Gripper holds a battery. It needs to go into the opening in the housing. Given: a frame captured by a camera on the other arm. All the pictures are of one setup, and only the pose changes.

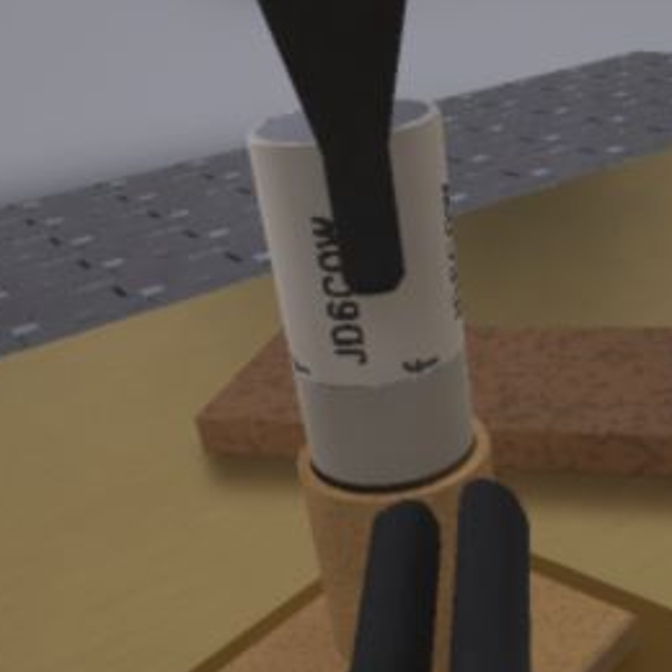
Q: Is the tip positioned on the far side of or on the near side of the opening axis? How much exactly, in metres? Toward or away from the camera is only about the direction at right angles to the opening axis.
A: 0.0000 m
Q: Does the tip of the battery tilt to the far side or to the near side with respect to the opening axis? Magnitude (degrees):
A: 0 degrees
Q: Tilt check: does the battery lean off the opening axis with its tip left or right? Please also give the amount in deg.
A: 0 degrees
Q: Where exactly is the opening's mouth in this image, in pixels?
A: (393, 448)
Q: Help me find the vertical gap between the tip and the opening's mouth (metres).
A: 0.0011 m

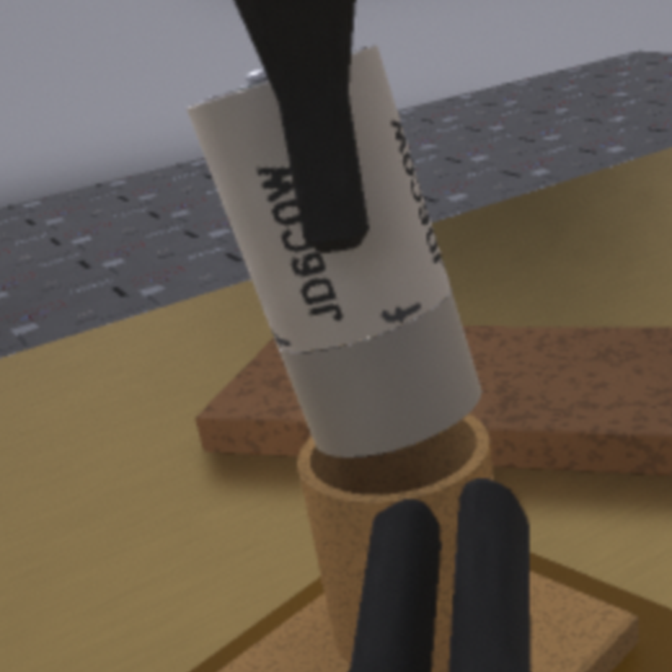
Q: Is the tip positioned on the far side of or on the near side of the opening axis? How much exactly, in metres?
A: near side, 0.0058 m
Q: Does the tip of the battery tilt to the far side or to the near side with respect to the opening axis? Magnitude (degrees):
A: near side, 7 degrees
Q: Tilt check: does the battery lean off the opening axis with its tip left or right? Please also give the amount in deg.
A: right, 10 degrees
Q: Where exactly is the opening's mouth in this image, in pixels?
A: (393, 448)
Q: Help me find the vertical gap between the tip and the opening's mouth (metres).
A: 0.0087 m

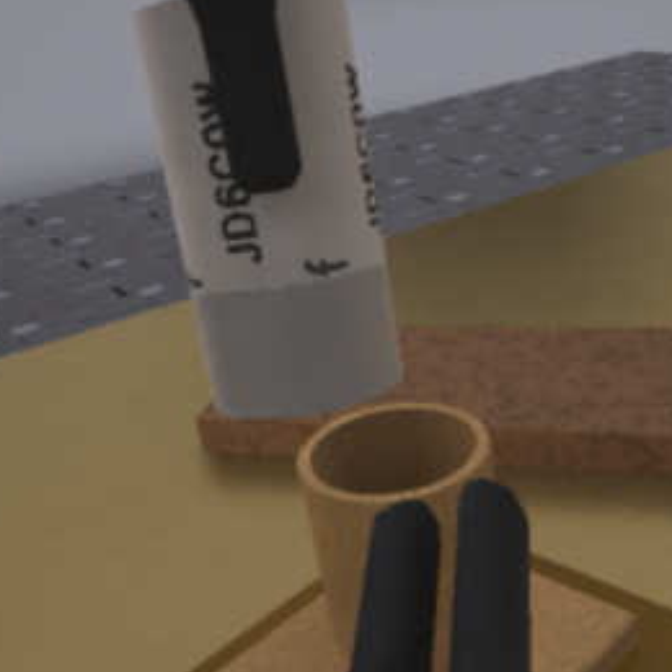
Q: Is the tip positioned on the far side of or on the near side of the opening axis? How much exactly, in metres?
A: near side, 0.0119 m
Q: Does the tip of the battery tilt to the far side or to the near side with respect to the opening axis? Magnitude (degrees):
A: near side, 11 degrees
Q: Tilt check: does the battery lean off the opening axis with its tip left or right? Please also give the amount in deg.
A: 0 degrees
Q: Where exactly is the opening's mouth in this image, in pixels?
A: (393, 448)
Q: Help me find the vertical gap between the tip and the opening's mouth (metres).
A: 0.0179 m

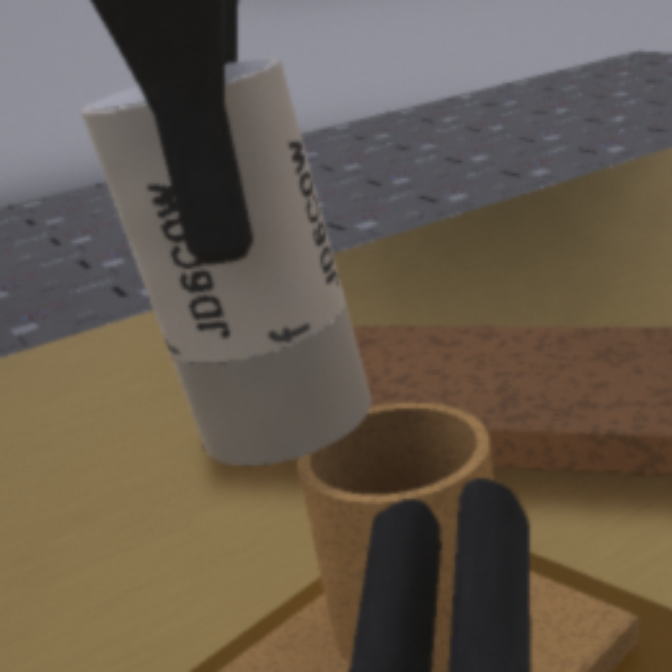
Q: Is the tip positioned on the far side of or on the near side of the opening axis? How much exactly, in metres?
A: near side, 0.0013 m
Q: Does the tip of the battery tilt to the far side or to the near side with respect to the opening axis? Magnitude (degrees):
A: near side, 2 degrees
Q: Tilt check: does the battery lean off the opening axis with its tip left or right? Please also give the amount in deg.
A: right, 5 degrees
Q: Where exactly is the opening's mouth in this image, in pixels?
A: (393, 448)
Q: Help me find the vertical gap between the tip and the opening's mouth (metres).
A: 0.0086 m

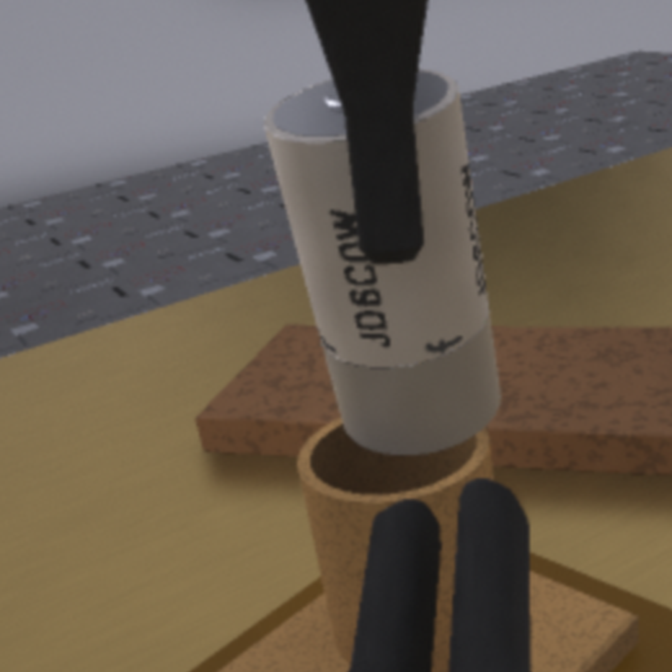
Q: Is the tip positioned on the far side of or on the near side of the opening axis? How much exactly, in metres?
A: far side, 0.0058 m
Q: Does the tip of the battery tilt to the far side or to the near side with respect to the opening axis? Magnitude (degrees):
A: far side, 8 degrees
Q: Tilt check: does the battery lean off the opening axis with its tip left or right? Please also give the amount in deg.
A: right, 3 degrees
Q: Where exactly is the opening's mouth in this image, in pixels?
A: (393, 448)
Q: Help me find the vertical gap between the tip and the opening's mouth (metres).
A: 0.0038 m

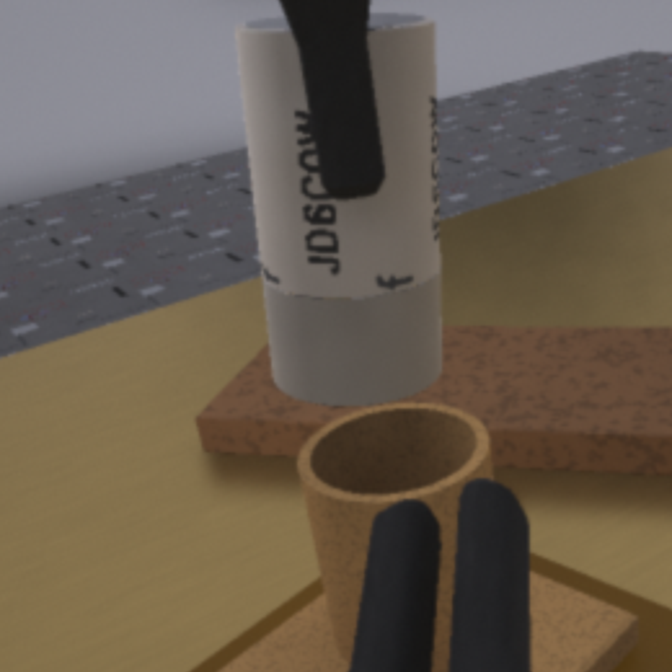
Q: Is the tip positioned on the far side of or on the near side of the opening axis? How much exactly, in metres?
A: far side, 0.0025 m
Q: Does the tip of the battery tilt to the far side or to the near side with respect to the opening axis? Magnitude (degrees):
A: near side, 1 degree
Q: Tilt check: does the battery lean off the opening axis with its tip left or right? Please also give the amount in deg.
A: left, 5 degrees
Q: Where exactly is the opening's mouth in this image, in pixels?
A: (393, 448)
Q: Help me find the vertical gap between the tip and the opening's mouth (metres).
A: 0.0130 m

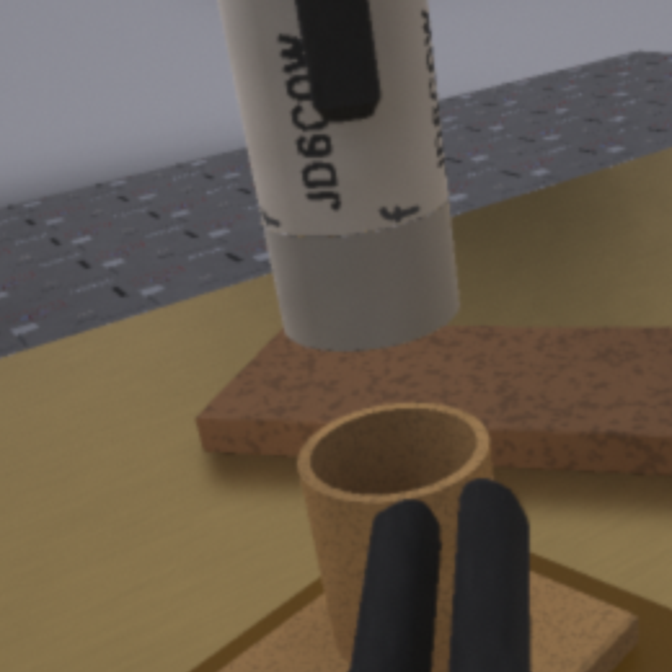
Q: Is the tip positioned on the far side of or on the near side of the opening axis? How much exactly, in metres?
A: far side, 0.0001 m
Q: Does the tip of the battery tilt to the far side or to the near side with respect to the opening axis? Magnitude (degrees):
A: 0 degrees
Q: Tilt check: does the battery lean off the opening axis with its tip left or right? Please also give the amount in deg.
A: 0 degrees
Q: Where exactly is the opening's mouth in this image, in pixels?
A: (393, 448)
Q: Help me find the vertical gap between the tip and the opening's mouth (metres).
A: 0.0227 m

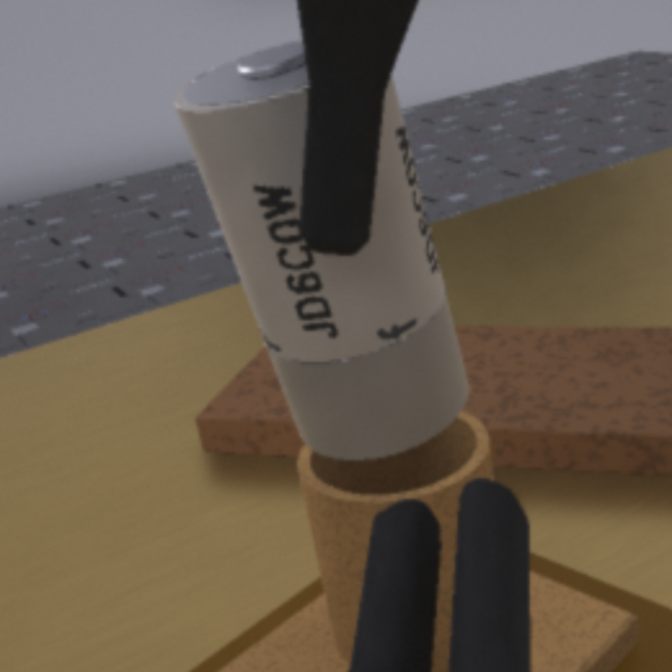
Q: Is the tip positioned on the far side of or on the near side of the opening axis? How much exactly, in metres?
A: near side, 0.0056 m
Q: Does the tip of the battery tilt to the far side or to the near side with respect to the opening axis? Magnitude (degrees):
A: far side, 5 degrees
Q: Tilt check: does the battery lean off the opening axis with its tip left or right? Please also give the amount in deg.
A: right, 7 degrees
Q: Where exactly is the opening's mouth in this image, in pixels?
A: (393, 448)
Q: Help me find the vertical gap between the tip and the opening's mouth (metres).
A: 0.0105 m
